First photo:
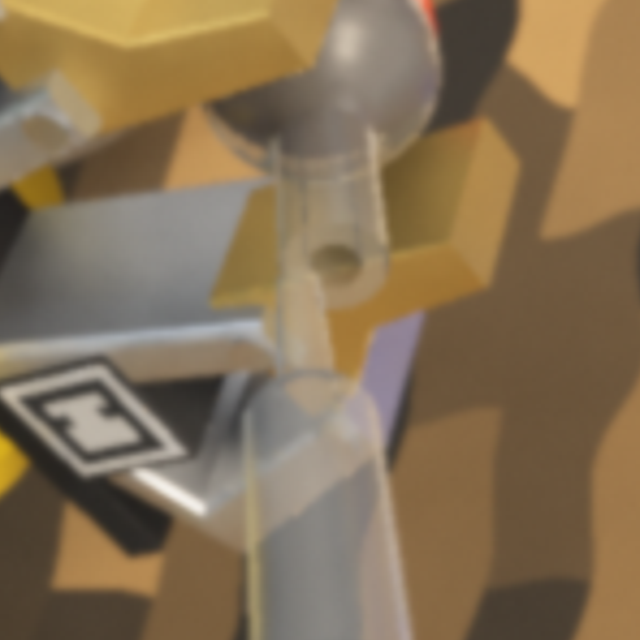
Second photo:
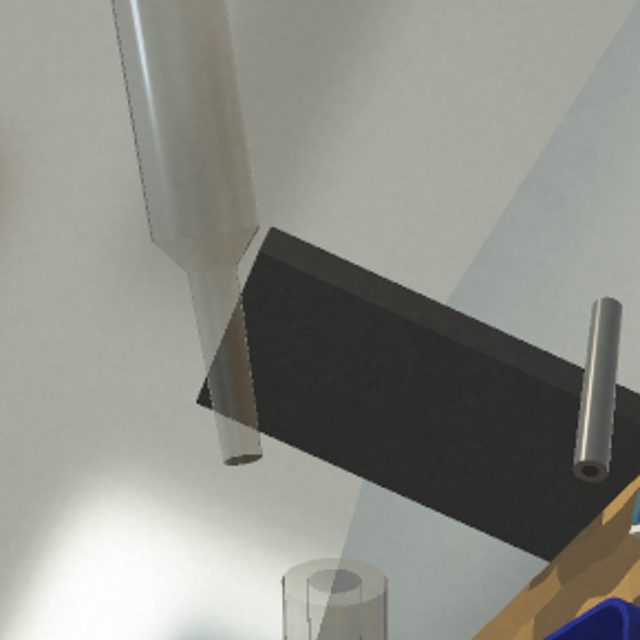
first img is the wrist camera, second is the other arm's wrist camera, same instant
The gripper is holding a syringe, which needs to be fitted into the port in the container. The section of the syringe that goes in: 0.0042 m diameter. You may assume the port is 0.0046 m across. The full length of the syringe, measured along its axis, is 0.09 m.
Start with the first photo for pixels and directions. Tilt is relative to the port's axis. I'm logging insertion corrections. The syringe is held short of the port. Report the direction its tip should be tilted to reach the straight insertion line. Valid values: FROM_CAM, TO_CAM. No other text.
TO_CAM
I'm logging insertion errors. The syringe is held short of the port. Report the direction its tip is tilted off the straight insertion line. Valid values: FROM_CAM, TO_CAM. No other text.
FROM_CAM
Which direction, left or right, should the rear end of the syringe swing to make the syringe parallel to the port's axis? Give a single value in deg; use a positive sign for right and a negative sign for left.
-1.1
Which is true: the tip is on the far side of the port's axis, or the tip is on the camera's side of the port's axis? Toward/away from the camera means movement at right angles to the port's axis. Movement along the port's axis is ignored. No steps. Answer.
Camera's side
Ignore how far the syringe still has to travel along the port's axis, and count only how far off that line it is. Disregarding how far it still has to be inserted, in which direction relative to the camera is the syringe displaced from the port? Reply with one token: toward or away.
toward
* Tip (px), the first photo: (297, 285)
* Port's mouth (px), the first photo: (334, 266)
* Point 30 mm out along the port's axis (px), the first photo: (357, 528)
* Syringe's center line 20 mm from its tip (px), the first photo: (311, 431)
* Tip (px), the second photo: (242, 459)
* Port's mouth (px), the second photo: (334, 580)
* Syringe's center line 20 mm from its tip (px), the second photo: (205, 226)
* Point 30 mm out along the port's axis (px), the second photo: (330, 236)
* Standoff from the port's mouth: 11.0 mm
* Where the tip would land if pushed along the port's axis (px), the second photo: (246, 578)
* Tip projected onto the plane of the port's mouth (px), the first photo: (292, 201)
